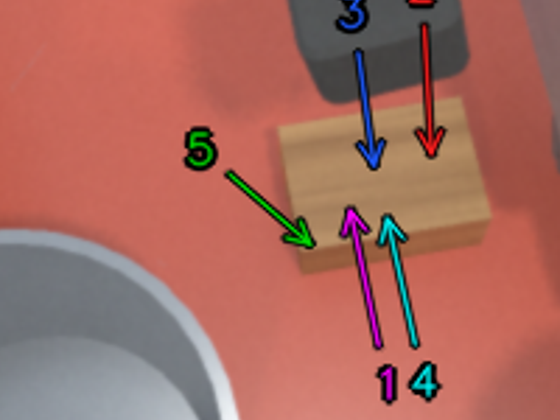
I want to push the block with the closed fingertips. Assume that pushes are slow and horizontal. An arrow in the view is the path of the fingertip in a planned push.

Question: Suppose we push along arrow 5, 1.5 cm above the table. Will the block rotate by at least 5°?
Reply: Yes
